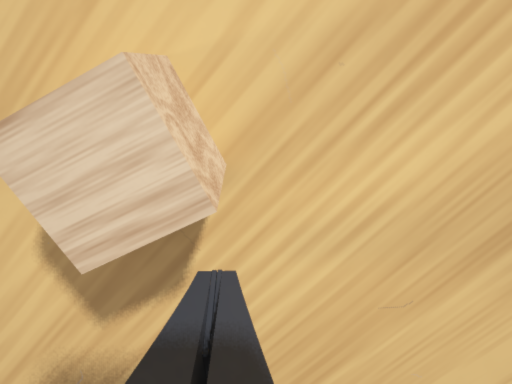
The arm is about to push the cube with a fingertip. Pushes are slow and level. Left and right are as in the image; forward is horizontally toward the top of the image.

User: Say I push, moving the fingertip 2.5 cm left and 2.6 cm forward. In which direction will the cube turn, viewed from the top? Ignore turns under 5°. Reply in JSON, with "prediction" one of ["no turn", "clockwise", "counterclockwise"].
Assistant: {"prediction": "clockwise"}

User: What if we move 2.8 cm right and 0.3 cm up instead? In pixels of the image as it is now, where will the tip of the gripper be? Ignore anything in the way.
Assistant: [309, 289]

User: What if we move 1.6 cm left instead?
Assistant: [167, 284]
